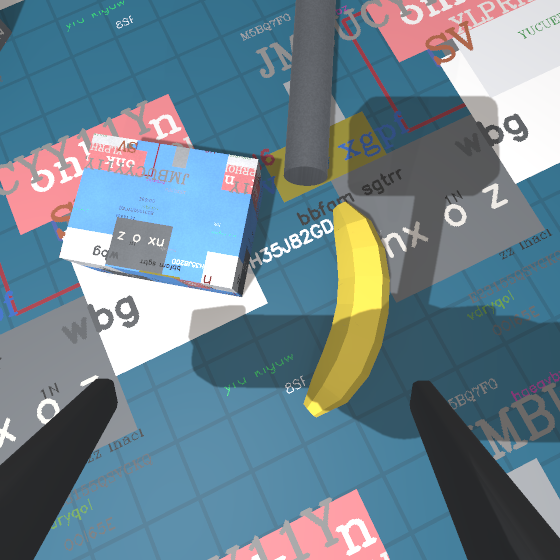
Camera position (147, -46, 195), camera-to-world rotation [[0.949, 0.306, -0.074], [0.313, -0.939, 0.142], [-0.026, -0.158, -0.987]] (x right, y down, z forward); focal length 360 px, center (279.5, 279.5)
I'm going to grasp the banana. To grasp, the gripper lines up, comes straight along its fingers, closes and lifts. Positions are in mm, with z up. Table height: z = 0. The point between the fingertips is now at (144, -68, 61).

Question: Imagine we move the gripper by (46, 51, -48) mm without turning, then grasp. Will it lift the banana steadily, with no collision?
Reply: Yes.

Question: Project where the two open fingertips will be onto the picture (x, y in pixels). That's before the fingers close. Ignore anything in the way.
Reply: (281, 309) and (495, 309)

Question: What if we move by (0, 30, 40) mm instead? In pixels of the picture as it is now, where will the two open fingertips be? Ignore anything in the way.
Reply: (86, 305) and (492, 305)

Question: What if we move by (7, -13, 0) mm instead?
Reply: (120, 434) and (421, 438)
